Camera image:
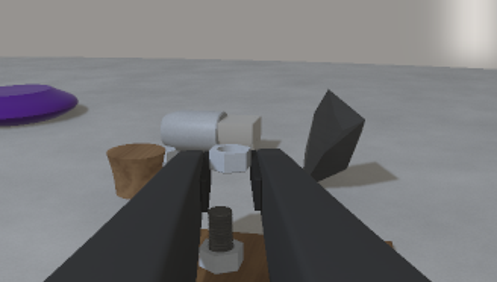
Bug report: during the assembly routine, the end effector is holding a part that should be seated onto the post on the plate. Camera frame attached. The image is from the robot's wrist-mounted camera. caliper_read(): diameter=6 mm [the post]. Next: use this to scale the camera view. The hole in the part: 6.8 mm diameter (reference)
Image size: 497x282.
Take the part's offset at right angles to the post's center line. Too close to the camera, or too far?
Too far.

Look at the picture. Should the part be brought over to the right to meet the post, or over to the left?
left

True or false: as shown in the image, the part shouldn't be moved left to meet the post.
False
